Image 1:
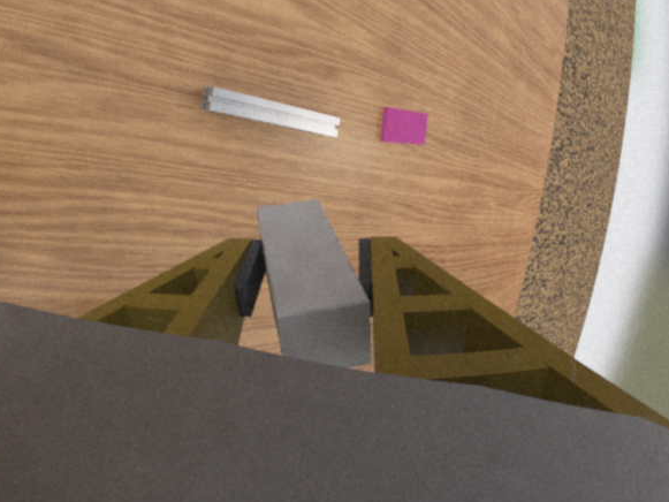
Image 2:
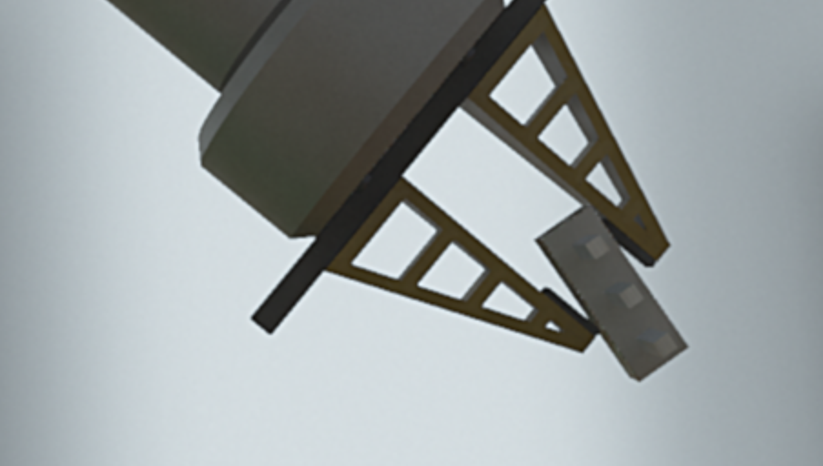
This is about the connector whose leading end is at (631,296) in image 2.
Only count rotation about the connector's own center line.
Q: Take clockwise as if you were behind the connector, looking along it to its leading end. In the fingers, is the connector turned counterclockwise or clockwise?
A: counterclockwise

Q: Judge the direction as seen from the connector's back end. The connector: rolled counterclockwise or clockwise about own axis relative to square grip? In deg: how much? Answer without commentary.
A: counterclockwise, 15.7 deg
